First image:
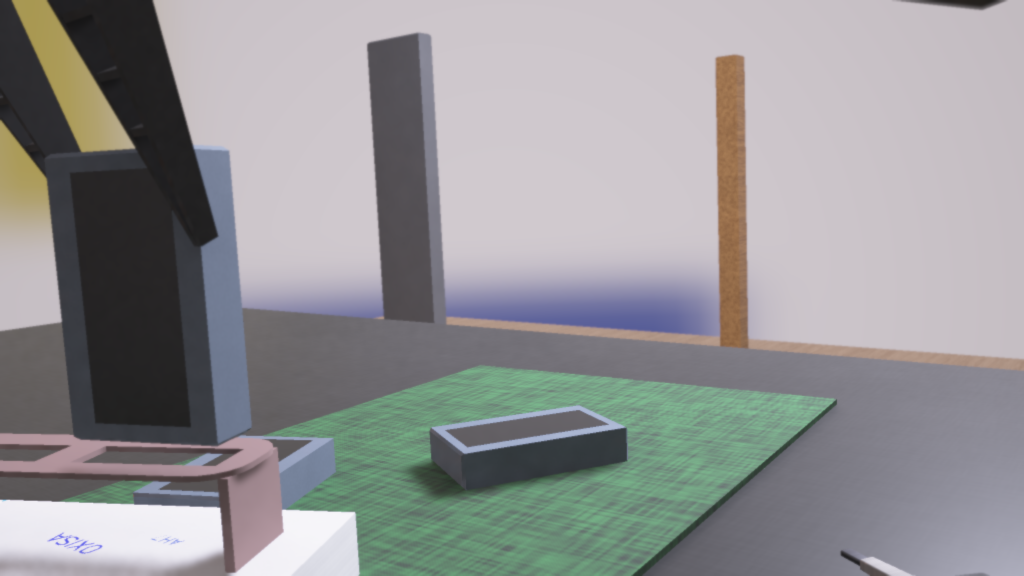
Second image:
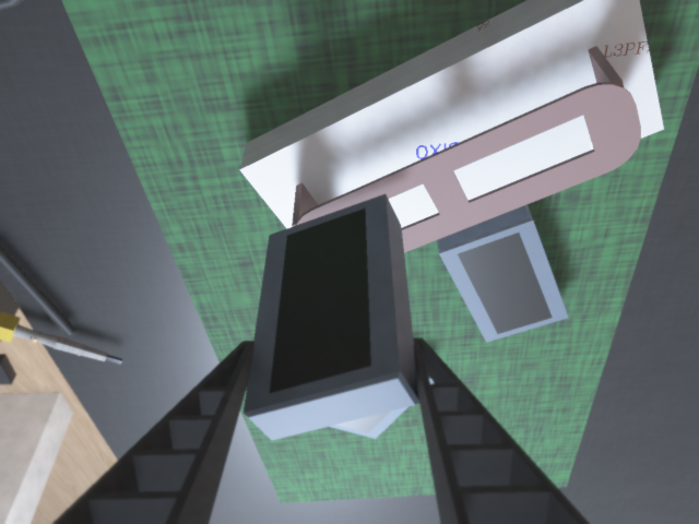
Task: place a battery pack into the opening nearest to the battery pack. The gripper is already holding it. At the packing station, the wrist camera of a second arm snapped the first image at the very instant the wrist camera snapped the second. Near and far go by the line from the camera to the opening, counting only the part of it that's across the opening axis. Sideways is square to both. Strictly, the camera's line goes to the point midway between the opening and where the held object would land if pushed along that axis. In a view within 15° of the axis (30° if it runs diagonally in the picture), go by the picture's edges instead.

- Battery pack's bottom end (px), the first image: (163, 436)
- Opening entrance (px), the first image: (158, 455)
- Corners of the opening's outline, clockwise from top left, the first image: (69, 462), (105, 446), (244, 448), (215, 466)
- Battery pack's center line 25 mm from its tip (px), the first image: (154, 343)
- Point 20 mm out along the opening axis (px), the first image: (151, 385)
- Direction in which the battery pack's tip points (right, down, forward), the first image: [0.04, 0.99, 0.12]
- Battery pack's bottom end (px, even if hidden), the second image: (334, 227)
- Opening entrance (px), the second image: (375, 223)
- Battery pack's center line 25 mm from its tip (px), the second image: (333, 277)
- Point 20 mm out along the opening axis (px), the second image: (377, 259)
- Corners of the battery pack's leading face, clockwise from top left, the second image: (273, 233), (383, 195), (397, 221), (290, 257)
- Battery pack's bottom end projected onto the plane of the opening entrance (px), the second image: (335, 211)
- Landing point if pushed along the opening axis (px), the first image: (166, 470)
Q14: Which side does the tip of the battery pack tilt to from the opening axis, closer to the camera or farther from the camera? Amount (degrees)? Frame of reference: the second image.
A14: 0 deg
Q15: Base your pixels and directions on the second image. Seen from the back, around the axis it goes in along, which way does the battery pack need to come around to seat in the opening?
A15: Counterclockwise
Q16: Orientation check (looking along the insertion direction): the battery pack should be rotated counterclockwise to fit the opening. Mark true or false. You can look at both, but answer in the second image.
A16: True
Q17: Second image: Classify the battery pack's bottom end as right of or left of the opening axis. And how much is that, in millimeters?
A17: 15 mm left
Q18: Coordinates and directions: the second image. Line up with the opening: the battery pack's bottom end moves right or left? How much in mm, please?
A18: 15 mm right
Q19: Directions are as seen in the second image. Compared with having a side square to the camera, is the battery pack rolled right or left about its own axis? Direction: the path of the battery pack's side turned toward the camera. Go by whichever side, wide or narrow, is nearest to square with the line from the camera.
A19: Left
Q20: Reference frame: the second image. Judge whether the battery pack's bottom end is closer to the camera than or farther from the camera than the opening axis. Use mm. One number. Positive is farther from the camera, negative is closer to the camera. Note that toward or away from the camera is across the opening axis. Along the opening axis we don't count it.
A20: -6
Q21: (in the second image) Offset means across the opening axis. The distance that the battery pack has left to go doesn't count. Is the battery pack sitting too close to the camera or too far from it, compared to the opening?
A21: Too close
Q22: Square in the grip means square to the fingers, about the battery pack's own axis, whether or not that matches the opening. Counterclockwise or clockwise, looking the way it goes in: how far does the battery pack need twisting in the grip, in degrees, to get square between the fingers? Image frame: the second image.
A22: clockwise, 23 degrees
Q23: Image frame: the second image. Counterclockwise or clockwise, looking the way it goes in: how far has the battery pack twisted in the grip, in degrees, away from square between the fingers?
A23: counterclockwise, 23 degrees
